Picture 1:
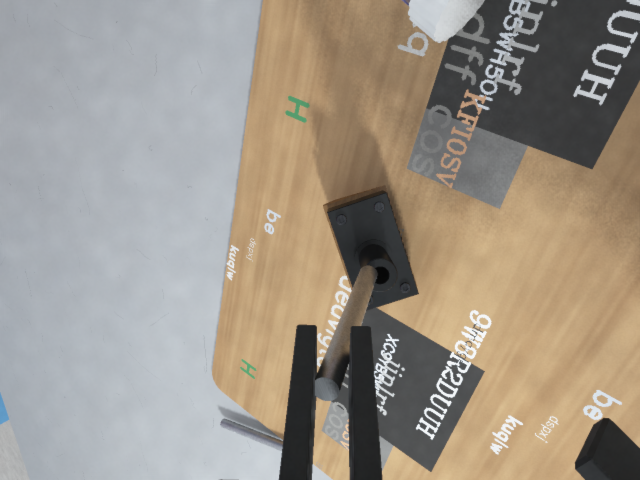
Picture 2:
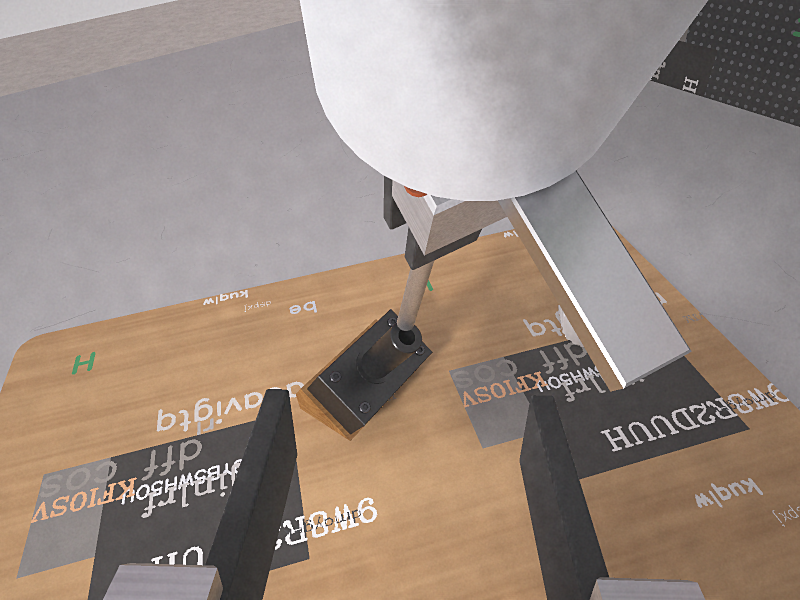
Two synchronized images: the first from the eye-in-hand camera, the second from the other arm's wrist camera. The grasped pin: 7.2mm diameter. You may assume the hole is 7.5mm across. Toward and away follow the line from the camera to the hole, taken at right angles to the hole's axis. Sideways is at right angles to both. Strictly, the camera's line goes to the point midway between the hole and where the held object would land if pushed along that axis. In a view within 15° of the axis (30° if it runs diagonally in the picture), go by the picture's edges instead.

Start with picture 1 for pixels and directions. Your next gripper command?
Swing the grasped pin's tail end 12° right and 11° up in the image, pivoting on its tip. Move the grasped pin 4.9 mm right and 1.1 mm down in the image. Then push it straight in.
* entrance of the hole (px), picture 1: (380, 275)
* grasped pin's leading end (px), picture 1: (368, 273)
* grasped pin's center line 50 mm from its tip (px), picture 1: (344, 337)
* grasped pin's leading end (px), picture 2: (405, 323)
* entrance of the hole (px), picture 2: (406, 336)
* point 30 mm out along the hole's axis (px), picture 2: (439, 307)
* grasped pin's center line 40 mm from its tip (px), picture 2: (421, 268)
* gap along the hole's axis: 2.2 mm
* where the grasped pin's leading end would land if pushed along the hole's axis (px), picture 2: (403, 325)
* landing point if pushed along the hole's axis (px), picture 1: (368, 272)
